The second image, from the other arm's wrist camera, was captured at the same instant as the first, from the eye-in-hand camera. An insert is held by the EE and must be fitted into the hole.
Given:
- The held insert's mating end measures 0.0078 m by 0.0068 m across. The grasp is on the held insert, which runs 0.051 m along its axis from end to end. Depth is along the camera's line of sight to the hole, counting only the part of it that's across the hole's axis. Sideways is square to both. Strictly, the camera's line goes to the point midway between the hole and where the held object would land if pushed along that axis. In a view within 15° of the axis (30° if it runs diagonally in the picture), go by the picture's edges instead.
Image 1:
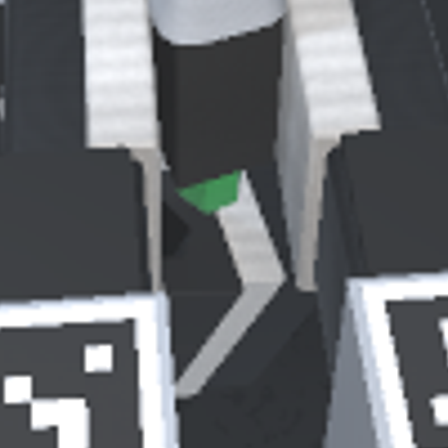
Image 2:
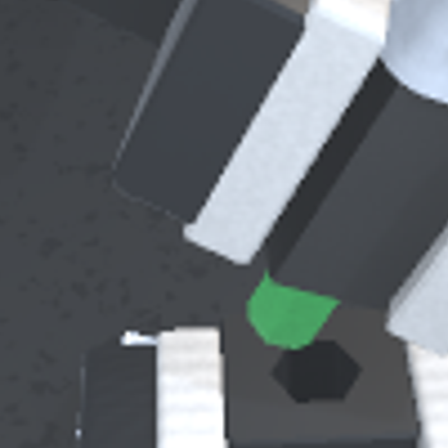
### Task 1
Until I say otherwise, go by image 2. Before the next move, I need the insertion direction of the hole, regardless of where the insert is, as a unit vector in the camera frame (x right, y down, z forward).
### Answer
[0.00, 0.75, 0.66]

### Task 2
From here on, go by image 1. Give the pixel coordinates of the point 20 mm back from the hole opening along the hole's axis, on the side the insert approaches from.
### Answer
(231, 115)

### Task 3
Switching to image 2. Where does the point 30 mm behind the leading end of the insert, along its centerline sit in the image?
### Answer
(434, 90)

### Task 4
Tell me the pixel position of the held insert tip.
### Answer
(277, 325)

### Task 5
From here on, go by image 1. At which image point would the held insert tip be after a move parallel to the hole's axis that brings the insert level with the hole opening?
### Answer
(185, 227)

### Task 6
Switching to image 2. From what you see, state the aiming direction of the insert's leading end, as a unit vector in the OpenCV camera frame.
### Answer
[-0.42, 0.68, 0.59]

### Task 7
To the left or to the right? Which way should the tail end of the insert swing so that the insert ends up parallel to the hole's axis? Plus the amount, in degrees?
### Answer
left, 25 degrees

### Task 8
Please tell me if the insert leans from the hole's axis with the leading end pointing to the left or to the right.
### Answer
left

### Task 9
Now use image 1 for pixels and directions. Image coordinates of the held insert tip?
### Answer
(210, 191)

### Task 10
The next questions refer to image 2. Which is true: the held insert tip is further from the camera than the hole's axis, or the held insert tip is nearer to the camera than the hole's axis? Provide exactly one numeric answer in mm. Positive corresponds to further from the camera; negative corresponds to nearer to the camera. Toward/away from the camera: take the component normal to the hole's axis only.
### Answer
-0.5

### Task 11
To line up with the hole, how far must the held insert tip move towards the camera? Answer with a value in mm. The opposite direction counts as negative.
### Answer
-0.5

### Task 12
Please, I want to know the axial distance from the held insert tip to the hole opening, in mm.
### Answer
6.8 mm

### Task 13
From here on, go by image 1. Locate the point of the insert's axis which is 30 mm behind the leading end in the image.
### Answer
(213, 14)

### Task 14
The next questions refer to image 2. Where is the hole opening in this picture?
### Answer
(316, 370)

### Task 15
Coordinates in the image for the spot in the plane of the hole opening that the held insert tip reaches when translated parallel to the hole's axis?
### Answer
(276, 373)

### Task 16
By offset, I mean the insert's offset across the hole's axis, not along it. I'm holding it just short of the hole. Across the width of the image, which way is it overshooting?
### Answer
To the left.

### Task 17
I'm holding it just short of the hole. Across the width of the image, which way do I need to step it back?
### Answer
To the right.

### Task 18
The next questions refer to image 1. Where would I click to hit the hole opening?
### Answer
(156, 228)

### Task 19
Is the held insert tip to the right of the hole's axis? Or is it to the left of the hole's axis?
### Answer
right

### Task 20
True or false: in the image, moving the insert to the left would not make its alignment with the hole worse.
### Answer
True

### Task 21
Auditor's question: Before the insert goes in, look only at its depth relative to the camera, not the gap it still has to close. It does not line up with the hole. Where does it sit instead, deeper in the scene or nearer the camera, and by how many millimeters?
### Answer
Deeper in the scene, 2.8 mm

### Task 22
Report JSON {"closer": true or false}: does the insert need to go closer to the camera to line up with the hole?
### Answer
{"closer": true}

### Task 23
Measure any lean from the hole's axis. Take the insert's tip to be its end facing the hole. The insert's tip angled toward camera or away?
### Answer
away
